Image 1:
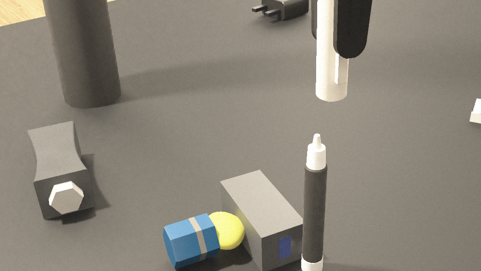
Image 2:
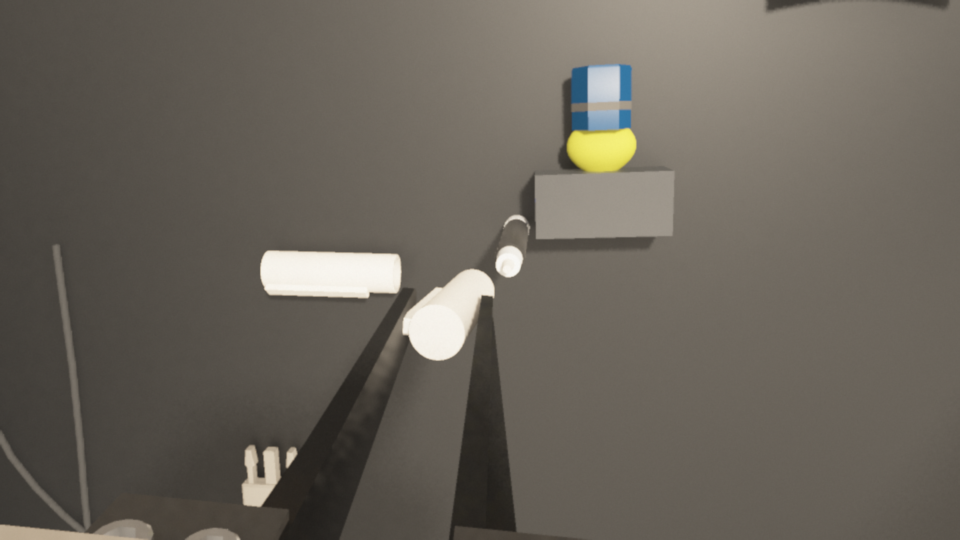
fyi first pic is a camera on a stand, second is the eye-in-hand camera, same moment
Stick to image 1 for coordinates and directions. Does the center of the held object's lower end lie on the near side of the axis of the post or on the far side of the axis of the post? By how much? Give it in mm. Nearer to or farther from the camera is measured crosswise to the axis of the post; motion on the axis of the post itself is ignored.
Near side, 6.6 mm
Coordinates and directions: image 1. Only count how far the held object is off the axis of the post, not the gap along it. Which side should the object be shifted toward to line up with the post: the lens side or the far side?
the far side
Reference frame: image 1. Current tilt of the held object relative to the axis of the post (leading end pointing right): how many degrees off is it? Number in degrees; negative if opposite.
1
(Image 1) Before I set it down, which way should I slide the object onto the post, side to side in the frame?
Left
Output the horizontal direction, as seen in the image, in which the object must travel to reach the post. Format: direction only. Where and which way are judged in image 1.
left
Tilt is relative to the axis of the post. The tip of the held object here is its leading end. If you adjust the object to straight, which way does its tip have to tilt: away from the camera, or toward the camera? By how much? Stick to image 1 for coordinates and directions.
Toward the camera, 5 degrees
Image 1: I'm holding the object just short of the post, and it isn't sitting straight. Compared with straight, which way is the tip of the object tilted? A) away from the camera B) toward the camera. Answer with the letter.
A
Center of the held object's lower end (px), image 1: [331, 93]
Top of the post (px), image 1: [317, 135]
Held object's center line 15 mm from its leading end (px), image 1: [332, 59]
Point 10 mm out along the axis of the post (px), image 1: [317, 114]
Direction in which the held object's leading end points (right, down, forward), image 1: [0.07, 0.81, 0.59]
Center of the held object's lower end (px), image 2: [472, 290]
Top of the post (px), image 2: [507, 269]
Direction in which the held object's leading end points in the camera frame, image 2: [0.17, -0.18, 0.97]
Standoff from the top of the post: 23.0 mm
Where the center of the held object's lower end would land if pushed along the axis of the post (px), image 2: [480, 271]
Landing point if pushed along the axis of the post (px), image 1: [328, 143]
